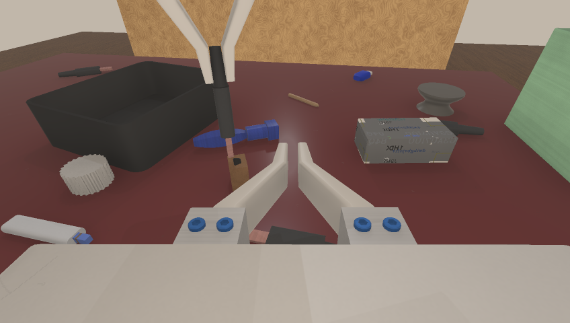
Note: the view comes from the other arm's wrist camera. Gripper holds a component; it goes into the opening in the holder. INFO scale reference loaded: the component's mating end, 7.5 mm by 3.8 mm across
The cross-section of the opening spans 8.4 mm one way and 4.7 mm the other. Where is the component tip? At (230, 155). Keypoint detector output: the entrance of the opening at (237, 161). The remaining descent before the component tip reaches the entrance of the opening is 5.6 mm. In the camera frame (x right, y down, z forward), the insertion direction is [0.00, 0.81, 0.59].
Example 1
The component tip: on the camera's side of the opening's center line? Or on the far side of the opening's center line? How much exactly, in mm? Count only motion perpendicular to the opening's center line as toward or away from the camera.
0 mm
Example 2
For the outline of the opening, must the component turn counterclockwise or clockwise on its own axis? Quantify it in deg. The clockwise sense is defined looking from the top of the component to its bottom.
Can't tell exactly from this view: probably between 26° clockwise and 11° counterclockwise. A closer look or another angle would help.
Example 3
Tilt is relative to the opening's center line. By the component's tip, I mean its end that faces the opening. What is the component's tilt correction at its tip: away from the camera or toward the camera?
The tip needs 8° away from the camera.
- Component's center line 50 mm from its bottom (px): (219, 78)
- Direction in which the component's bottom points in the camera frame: [0.04, 0.88, 0.47]
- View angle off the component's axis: 64°
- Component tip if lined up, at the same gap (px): (236, 154)
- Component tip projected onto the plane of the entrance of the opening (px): (231, 162)
